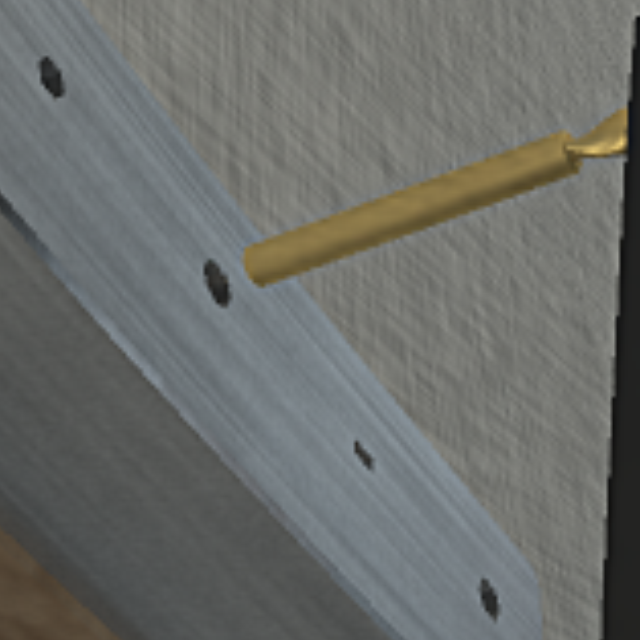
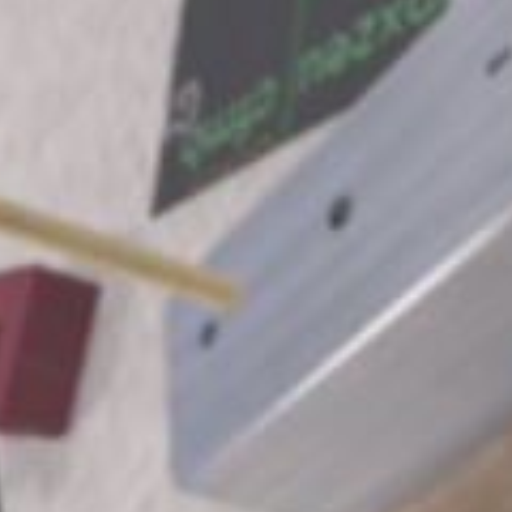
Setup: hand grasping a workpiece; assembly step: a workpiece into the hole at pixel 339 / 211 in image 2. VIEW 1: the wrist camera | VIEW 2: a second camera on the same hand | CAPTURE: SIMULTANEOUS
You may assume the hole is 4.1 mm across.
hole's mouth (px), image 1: (218, 283)
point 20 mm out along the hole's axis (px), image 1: (428, 207)
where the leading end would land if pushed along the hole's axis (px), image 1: (159, 301)
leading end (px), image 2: (231, 294)
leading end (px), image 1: (251, 268)
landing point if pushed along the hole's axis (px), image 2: (303, 319)
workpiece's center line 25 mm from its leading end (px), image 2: (7, 218)
